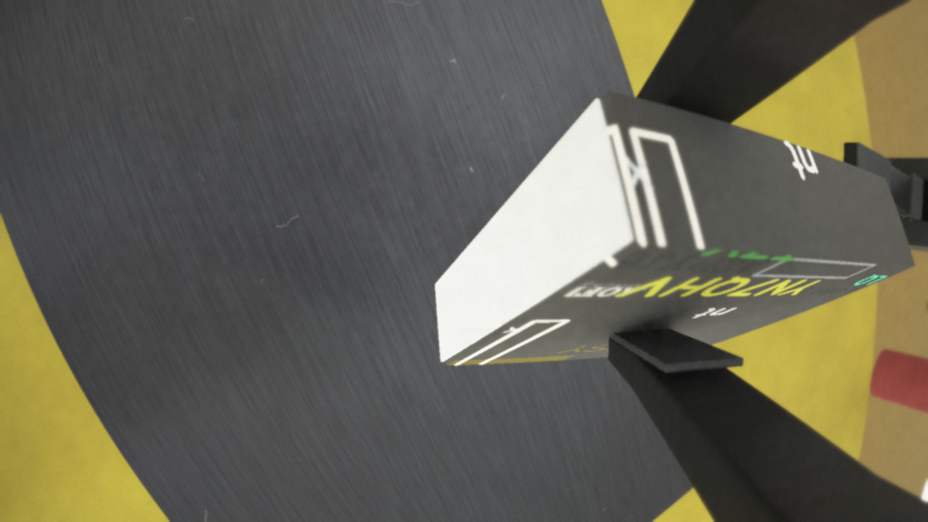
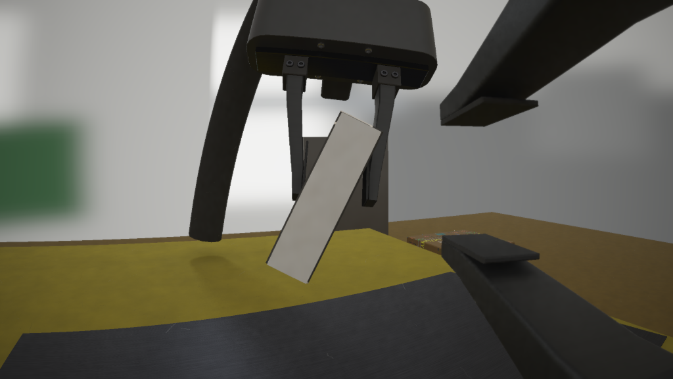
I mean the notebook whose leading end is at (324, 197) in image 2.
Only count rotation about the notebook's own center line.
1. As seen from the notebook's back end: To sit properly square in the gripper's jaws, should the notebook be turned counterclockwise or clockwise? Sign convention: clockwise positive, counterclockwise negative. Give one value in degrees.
21

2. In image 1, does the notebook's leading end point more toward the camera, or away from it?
away
